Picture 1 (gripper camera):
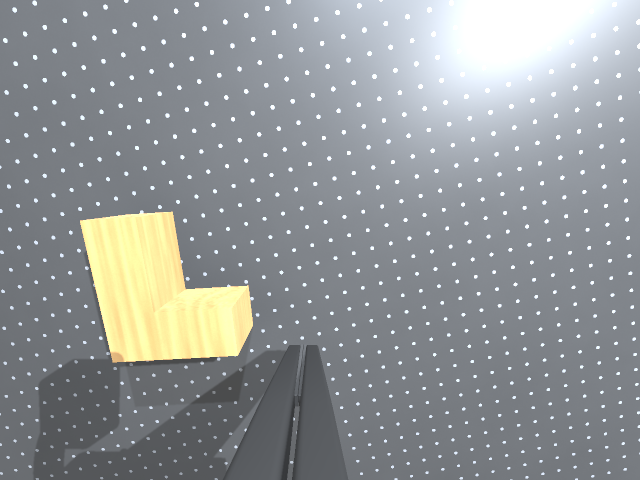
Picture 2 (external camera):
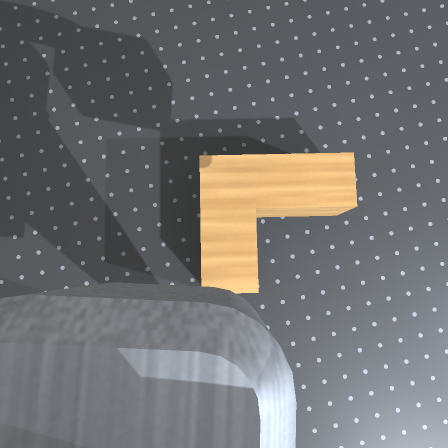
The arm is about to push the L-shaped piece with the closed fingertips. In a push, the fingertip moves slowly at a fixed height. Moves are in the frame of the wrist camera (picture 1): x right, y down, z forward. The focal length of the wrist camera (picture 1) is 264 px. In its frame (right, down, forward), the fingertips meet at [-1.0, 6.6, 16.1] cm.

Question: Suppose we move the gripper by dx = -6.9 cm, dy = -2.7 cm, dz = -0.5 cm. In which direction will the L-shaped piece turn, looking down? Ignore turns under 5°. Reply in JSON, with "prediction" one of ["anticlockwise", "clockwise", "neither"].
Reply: {"prediction": "neither"}

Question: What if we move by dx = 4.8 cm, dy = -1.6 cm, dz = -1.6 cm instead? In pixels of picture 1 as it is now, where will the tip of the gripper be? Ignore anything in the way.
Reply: [388, 331]

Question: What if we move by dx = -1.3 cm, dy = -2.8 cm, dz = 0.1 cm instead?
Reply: [281, 302]

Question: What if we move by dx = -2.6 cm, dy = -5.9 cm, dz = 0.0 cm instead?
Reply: [261, 252]
